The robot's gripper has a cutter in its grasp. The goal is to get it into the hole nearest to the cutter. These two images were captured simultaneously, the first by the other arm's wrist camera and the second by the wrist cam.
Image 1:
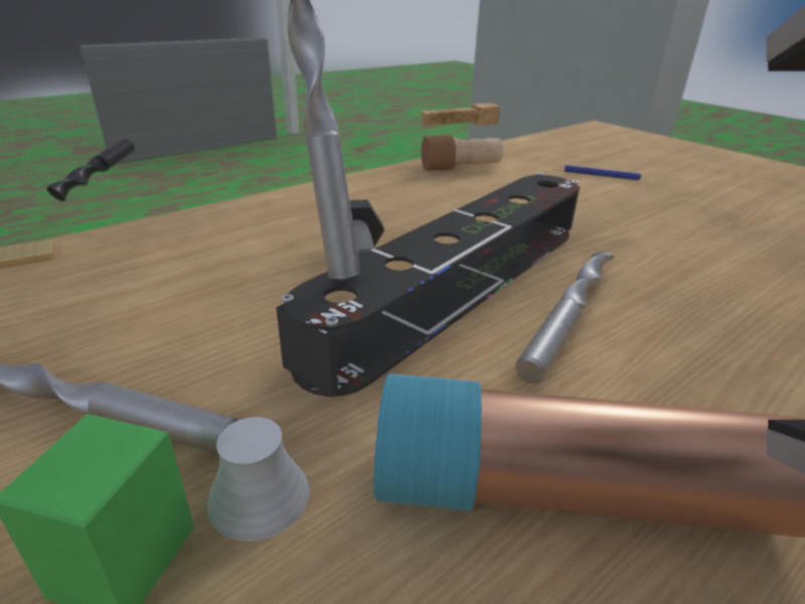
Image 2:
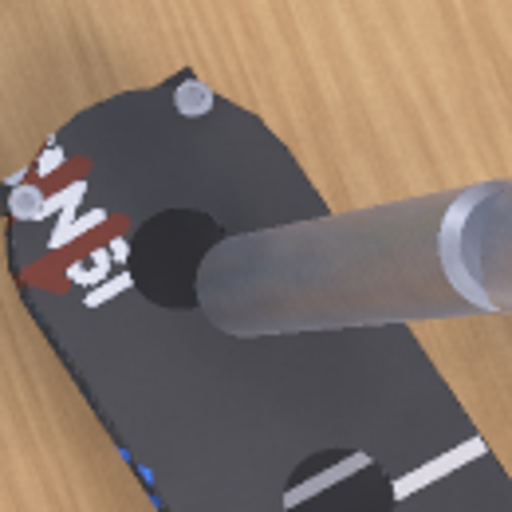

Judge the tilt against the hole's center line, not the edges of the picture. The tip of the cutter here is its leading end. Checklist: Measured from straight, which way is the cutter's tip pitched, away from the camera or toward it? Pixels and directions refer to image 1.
The tip is pitched 16° toward the camera.
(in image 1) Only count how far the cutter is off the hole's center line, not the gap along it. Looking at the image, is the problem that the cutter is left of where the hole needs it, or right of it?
It's right of it.
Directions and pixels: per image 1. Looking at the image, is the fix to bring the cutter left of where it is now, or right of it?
The fix is to bring it left.
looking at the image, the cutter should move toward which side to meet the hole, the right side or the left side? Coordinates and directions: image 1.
the left side
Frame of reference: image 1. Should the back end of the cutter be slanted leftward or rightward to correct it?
It should be slanted rightward.
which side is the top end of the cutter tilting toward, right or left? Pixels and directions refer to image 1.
left
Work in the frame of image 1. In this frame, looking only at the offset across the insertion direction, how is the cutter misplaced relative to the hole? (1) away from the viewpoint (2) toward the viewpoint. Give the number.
1
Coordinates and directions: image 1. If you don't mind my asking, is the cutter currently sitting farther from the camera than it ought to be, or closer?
farther
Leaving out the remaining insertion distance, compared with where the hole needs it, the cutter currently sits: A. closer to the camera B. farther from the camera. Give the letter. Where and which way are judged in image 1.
B
